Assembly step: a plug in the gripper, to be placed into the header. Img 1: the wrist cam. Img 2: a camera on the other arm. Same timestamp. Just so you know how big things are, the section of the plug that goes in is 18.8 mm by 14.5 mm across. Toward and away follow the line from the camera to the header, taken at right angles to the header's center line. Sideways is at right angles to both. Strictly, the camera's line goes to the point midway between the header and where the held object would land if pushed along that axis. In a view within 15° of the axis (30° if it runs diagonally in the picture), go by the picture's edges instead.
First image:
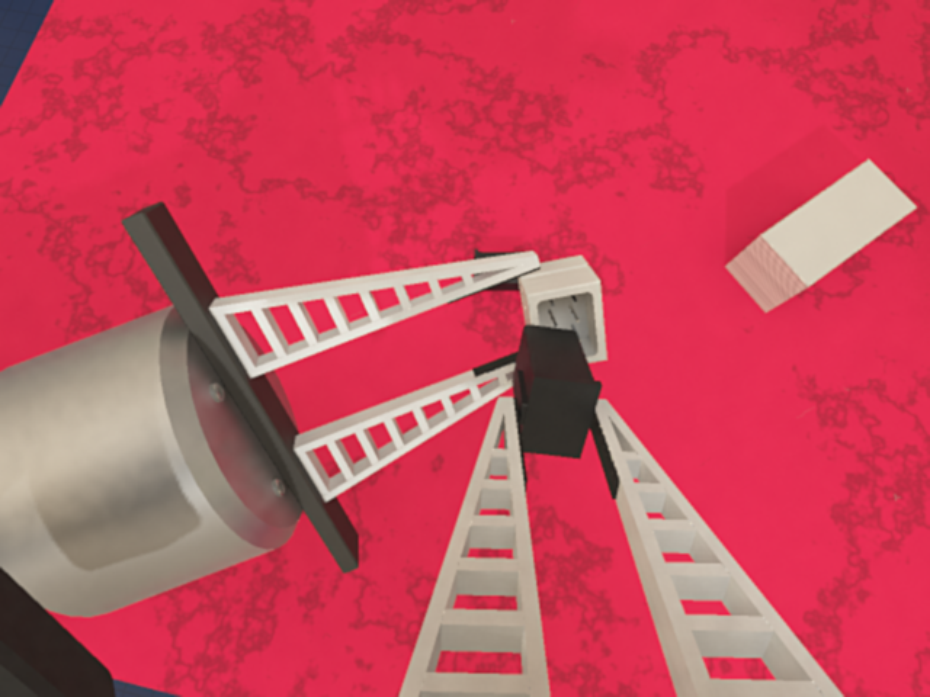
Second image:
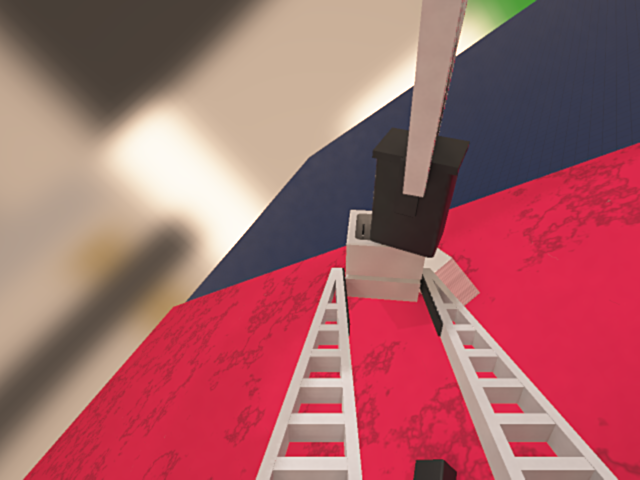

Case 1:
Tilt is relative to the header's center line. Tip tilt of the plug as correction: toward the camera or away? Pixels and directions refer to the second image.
As correction, the tip should be tilted 3° toward the camera.

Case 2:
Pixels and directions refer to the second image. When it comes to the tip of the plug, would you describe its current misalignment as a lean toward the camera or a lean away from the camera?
Away

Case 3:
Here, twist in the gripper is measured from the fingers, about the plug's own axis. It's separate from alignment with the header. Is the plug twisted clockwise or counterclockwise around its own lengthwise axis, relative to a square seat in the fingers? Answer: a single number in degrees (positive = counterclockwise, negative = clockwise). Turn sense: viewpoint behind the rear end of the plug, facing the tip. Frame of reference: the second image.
-7

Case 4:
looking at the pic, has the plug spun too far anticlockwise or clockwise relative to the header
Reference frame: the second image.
clockwise

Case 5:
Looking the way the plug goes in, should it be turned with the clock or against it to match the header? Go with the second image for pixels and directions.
Against it

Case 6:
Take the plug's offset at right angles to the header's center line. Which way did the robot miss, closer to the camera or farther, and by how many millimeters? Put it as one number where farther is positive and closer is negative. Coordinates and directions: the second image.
-7 mm

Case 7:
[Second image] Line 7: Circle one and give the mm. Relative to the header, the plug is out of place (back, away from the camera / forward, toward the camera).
Forward, toward the camera, 7 mm
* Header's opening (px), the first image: (568, 329)
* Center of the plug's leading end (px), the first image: (543, 357)
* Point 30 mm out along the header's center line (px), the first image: (595, 386)
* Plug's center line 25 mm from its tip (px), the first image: (556, 410)
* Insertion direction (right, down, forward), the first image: [-0.03, -0.45, 0.89]
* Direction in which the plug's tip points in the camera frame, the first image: [0.01, -0.47, 0.88]
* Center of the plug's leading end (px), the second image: (406, 235)
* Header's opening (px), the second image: (386, 227)
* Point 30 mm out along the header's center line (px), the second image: (395, 136)
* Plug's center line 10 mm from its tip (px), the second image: (411, 207)
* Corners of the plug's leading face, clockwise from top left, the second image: (384, 214), (444, 230), (432, 260), (367, 241)
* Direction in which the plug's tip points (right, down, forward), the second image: [0.01, 0.77, 0.64]
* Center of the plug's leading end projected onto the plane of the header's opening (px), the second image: (405, 243)
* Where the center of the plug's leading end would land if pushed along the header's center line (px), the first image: (542, 353)

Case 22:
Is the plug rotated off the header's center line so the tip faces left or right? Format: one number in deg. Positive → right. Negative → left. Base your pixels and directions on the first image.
3
